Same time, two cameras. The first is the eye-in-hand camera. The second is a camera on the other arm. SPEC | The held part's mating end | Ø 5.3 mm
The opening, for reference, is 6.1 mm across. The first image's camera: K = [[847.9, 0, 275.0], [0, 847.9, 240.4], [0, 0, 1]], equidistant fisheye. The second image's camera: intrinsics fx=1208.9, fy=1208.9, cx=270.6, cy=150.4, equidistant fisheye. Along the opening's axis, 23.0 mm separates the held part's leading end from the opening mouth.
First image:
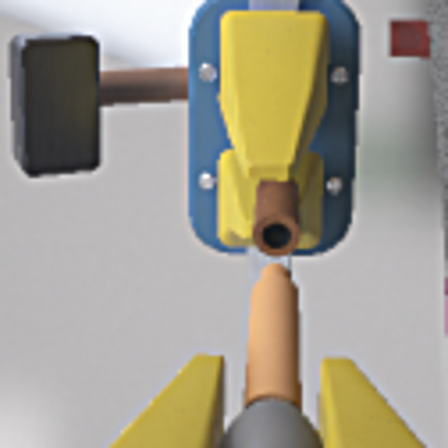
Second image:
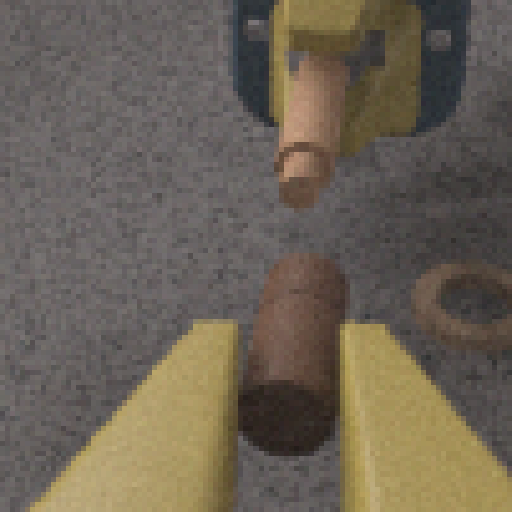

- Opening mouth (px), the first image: (276, 235)
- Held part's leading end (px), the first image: (275, 275)
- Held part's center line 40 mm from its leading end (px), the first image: (272, 413)
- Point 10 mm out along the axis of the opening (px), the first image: (275, 258)
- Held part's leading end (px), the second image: (298, 193)
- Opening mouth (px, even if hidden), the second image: (307, 289)
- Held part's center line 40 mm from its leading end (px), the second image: (322, 76)
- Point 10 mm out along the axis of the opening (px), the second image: (314, 244)
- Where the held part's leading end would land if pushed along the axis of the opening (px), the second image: (279, 288)
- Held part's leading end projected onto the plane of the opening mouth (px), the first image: (277, 221)
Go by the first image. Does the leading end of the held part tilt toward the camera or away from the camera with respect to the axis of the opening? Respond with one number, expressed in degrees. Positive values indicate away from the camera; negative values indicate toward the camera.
0.0
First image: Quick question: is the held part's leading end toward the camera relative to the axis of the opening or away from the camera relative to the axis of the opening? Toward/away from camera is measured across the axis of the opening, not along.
Toward
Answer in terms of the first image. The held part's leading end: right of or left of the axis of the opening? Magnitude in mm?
Right, 0.1 mm
